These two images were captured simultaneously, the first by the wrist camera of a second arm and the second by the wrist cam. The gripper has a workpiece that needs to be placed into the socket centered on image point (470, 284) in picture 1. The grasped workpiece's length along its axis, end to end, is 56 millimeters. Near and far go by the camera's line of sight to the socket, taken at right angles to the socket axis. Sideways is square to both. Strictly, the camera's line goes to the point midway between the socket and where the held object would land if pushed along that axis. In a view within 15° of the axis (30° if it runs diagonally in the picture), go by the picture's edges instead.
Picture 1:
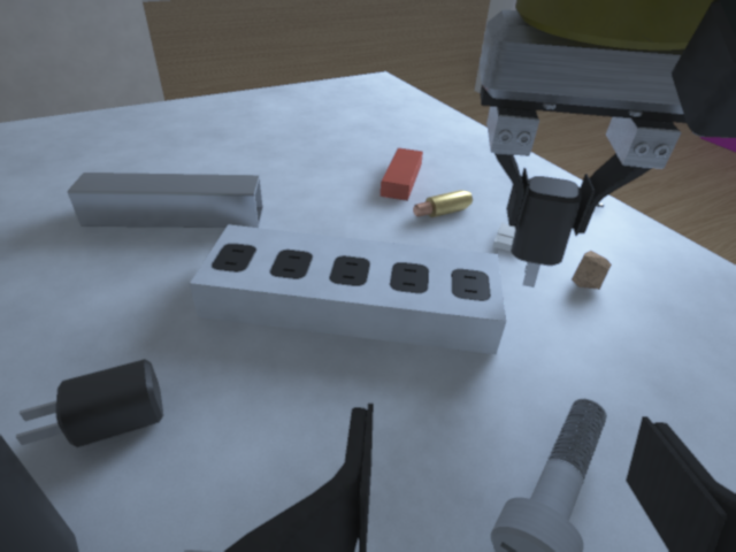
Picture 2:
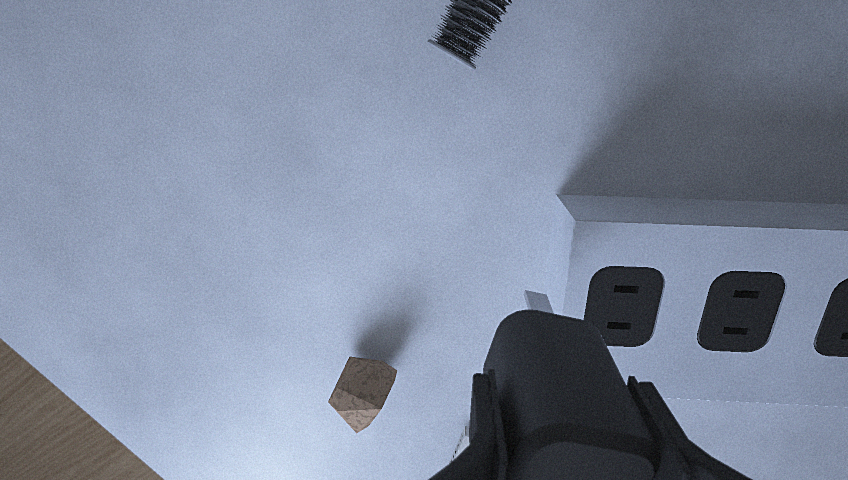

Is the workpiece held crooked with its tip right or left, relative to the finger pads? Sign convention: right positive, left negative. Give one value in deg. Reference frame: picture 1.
+1

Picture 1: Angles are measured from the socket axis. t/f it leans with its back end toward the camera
false

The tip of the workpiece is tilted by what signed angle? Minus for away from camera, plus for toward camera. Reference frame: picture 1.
+4°

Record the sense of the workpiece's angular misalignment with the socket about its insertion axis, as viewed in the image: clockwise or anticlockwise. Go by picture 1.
clockwise

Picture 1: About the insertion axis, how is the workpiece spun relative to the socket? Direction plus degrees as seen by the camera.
CW 12°

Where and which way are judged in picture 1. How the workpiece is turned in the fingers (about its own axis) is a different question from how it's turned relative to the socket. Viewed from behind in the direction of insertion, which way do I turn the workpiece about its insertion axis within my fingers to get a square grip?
Anticlockwise

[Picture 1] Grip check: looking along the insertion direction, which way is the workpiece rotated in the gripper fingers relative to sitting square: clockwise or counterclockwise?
Clockwise

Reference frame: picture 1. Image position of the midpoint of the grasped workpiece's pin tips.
x=529, y=280

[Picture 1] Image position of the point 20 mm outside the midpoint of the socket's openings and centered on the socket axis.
x=476, y=256

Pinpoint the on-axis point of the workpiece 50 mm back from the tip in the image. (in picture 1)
x=550, y=198

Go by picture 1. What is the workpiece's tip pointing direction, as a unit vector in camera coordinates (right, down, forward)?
[-0.02, 0.82, 0.57]

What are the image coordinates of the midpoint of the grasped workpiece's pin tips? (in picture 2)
x=527, y=312

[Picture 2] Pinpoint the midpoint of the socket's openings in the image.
x=622, y=307

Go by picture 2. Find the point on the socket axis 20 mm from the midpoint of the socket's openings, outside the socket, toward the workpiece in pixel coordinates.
x=647, y=345

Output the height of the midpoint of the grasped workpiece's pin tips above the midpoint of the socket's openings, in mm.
10 mm

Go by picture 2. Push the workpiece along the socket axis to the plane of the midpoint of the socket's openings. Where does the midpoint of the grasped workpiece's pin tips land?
x=522, y=295

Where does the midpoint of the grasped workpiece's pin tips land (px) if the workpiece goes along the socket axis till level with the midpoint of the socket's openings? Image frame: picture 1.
x=524, y=293

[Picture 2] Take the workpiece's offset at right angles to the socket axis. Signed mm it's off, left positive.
25 mm

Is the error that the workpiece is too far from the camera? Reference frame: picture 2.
No

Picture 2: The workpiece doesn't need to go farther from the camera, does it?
Yes, it does.
